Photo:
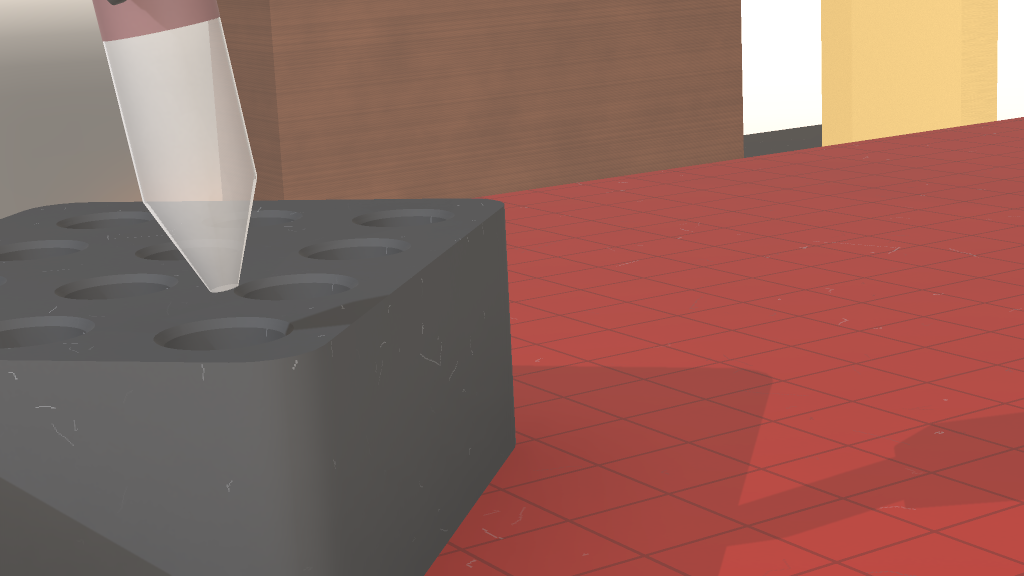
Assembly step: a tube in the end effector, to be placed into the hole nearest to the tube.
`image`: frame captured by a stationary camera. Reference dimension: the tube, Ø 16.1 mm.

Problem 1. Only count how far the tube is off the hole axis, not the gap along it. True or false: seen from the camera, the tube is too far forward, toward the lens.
True

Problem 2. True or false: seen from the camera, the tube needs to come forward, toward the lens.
False

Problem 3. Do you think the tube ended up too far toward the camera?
Yes

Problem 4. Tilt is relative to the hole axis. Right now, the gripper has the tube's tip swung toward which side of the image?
Right

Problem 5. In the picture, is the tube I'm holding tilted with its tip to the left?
No

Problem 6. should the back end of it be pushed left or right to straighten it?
right
